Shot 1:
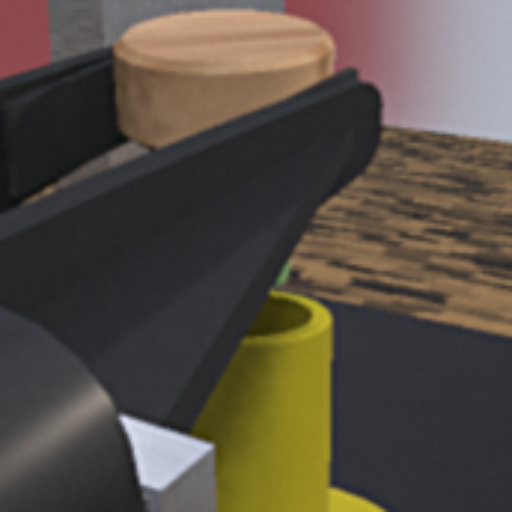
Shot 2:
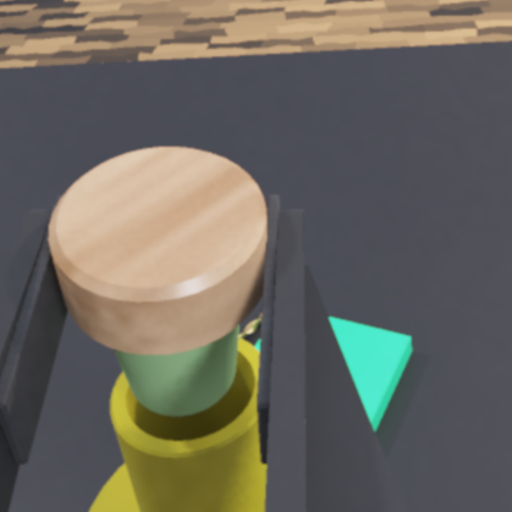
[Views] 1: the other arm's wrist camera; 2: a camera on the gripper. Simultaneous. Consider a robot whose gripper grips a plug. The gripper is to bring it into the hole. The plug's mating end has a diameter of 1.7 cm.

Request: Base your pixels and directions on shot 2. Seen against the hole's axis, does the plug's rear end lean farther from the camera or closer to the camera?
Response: closer

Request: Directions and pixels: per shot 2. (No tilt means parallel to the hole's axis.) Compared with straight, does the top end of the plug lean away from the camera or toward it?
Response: toward

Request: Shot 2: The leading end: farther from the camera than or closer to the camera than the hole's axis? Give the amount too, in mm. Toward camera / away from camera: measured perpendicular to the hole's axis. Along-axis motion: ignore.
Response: closer, 2 mm

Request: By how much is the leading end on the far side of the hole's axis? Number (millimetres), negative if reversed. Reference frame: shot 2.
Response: -2

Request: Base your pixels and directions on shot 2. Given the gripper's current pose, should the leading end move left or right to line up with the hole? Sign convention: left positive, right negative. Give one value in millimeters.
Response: -1

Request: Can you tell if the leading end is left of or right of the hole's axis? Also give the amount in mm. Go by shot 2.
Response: left, 1 mm

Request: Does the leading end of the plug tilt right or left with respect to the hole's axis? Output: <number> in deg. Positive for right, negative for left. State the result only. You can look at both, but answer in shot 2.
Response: -3

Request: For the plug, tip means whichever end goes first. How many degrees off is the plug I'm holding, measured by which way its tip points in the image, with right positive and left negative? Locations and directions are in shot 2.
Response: -3°

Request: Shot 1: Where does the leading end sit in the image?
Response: (229, 271)

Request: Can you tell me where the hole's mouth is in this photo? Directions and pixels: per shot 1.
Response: (239, 314)

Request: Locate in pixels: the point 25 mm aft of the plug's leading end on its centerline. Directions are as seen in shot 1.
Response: (224, 67)

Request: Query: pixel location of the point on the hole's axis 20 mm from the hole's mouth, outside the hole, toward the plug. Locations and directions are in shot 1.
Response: (236, 150)

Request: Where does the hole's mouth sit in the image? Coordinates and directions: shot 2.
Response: (190, 387)

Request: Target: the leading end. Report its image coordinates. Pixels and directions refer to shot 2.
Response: (182, 369)

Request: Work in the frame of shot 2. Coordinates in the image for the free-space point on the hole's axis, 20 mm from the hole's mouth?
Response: (165, 276)

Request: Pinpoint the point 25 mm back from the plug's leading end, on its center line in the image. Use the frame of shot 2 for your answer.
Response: (161, 235)

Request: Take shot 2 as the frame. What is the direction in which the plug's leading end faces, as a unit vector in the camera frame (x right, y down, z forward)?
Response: [0.00, 0.76, 0.64]

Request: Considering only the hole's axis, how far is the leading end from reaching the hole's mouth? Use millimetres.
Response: 6 mm

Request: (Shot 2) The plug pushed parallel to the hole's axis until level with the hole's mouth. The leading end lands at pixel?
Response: (189, 400)

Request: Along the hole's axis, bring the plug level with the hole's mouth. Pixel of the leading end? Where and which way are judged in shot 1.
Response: (230, 319)
